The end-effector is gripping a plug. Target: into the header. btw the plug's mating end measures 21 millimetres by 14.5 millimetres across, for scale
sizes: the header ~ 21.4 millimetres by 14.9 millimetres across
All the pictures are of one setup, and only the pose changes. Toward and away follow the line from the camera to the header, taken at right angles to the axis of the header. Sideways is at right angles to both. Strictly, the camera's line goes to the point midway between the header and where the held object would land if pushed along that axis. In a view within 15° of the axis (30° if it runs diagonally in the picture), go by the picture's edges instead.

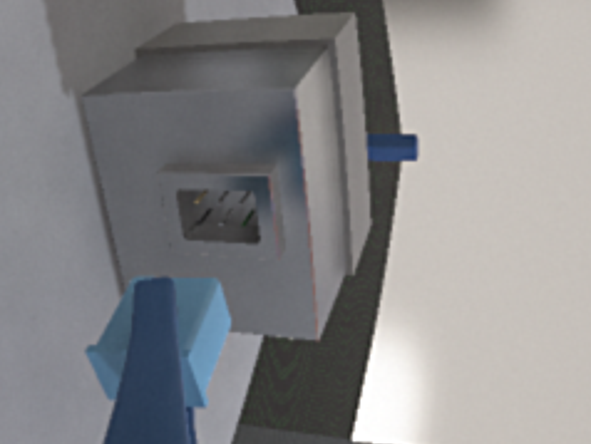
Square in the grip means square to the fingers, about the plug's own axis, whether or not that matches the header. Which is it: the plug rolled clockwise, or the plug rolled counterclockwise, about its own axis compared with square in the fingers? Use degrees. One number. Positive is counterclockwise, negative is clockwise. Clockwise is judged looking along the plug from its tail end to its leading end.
3
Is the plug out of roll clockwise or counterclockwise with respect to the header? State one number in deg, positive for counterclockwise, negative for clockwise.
3
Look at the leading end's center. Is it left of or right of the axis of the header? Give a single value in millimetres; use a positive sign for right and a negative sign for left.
4.8
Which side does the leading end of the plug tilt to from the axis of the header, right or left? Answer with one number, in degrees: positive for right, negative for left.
-8

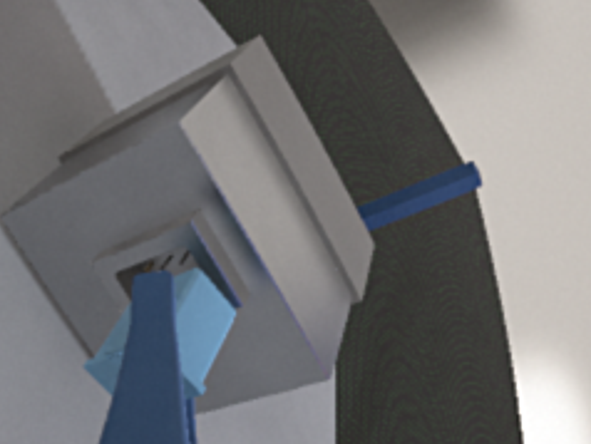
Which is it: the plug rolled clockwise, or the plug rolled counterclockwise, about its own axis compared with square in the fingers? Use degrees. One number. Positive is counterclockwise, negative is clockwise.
28
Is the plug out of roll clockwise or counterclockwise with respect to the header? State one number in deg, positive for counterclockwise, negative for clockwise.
5
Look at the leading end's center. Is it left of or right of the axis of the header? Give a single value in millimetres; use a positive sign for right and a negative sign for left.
6.1

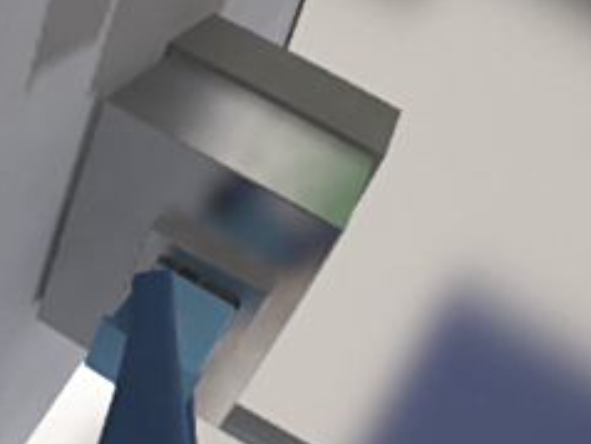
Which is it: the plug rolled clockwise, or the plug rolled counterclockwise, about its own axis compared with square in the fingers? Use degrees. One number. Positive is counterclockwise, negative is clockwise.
-30
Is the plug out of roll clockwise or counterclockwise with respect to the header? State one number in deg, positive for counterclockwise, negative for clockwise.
0
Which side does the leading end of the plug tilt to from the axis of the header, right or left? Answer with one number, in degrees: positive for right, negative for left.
0

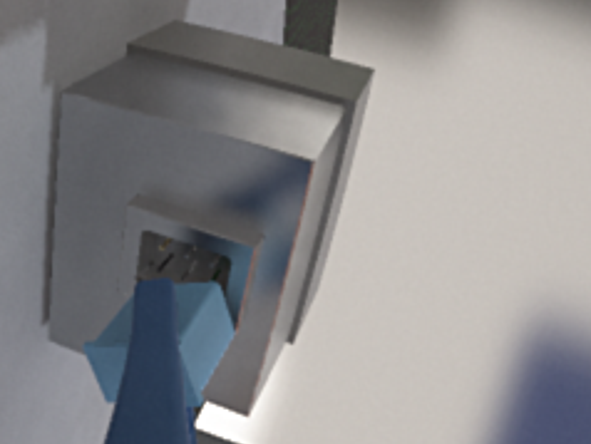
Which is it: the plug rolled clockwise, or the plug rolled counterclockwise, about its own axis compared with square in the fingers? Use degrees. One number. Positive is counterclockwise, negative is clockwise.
9
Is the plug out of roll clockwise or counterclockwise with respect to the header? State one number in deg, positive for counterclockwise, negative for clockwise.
25
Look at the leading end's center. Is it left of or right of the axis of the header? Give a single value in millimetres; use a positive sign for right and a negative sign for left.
5.9
